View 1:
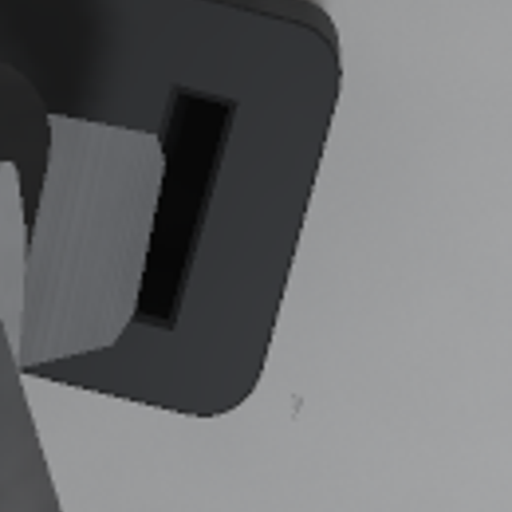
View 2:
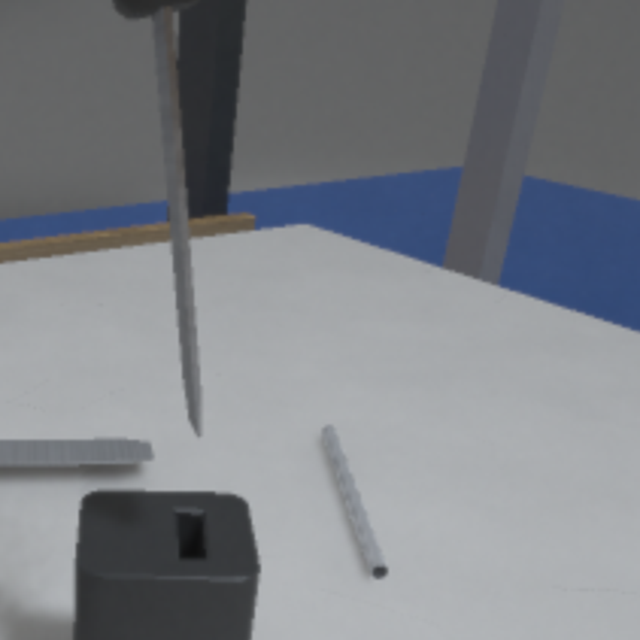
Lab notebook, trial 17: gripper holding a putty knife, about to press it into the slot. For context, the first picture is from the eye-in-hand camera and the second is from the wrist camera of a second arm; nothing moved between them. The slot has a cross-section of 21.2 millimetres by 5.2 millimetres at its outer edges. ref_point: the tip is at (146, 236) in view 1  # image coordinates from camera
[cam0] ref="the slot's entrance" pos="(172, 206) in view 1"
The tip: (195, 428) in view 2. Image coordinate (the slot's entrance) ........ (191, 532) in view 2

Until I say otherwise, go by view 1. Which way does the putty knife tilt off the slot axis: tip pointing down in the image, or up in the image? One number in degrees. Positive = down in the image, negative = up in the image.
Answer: 9
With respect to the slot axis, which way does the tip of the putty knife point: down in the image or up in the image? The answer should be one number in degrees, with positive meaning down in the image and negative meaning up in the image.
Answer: 9
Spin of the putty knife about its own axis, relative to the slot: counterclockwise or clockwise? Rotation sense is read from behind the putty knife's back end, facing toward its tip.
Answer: counterclockwise
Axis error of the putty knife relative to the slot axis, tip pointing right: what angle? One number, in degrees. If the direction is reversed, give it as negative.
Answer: 7
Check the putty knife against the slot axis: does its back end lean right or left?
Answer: left
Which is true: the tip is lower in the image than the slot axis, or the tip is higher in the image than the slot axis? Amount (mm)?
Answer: higher, 0.5 mm
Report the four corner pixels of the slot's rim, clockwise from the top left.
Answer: (177, 92), (229, 106), (168, 322), (115, 308)
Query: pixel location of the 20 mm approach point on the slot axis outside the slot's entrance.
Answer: (157, 239)
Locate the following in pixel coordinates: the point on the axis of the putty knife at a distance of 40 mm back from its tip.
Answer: (33, 240)
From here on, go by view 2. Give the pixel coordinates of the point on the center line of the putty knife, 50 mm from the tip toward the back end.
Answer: (171, 134)
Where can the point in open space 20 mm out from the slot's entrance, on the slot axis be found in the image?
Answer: (199, 437)
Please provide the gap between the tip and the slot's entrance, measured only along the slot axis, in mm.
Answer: 21.6 mm
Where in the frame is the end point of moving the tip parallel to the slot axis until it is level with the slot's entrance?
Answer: (186, 532)
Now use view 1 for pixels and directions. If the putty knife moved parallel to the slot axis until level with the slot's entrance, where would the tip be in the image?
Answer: (163, 201)
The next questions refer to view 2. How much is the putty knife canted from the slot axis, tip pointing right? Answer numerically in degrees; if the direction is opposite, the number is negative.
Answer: 9
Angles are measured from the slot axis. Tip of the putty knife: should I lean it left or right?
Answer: Left.
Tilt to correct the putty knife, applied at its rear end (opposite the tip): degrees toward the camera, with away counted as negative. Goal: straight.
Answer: 6°
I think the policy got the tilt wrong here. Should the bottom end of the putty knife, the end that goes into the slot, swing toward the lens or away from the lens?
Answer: away
